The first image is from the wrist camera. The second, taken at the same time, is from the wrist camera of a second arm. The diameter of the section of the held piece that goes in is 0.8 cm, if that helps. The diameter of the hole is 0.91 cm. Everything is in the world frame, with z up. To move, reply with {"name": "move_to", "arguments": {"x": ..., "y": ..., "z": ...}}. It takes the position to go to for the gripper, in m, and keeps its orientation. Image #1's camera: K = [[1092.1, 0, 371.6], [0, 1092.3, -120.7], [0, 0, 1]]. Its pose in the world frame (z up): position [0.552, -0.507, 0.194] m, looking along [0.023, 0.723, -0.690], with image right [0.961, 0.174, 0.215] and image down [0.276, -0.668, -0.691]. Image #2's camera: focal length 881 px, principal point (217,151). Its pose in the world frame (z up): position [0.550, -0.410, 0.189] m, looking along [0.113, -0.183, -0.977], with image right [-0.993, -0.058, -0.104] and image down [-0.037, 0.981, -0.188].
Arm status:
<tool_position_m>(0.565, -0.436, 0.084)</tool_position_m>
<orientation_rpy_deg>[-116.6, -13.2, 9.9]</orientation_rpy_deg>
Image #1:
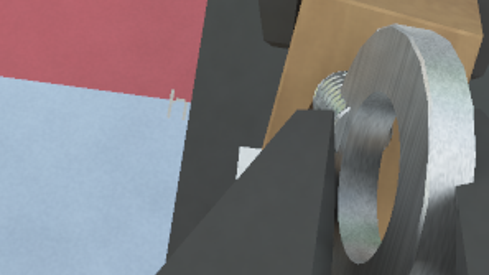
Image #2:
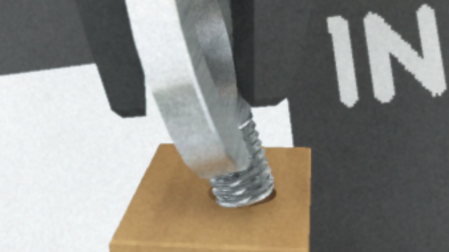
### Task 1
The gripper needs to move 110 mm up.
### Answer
{"name": "move_to", "arguments": {"x": 0.565, "y": -0.436, "z": 0.194}}

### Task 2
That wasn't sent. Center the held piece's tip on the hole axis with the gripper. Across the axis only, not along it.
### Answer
{"name": "move_to", "arguments": {"x": 0.566, "y": -0.438, "z": 0.081}}
